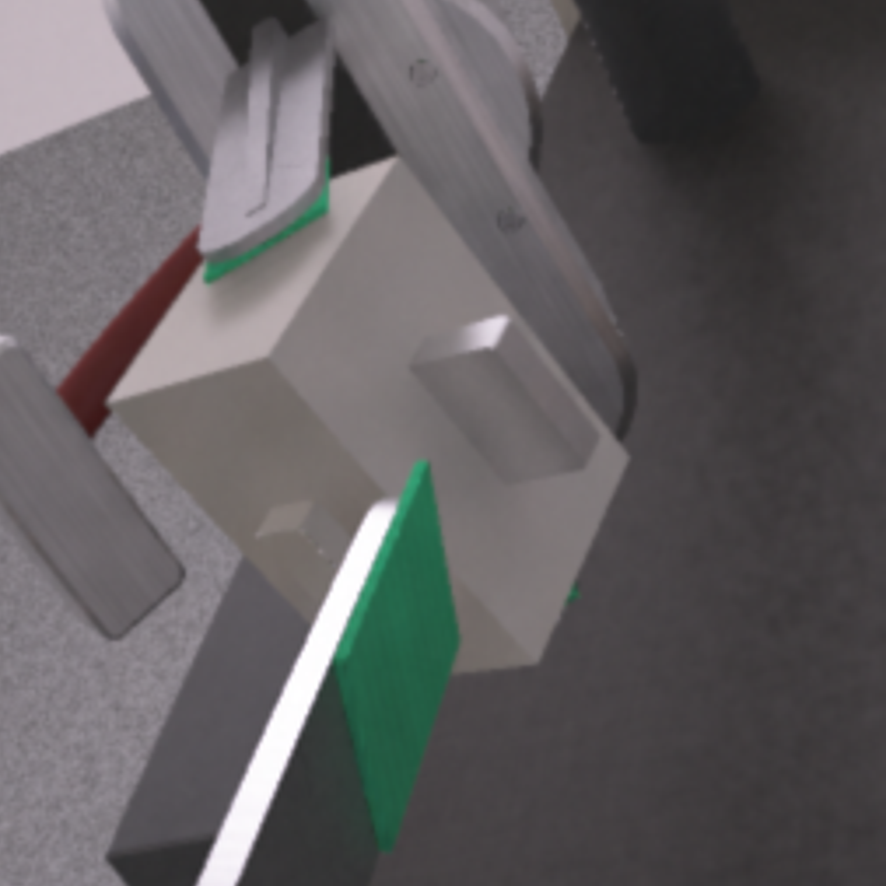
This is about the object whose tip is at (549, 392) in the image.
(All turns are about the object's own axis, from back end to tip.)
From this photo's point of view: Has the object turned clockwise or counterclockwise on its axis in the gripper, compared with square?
Counterclockwise
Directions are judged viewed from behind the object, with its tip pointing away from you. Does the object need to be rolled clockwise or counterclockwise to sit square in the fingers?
Counterclockwise
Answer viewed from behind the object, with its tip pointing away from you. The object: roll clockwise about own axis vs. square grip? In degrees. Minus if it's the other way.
+7.8
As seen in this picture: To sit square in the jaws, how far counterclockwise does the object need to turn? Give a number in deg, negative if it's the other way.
-7.8
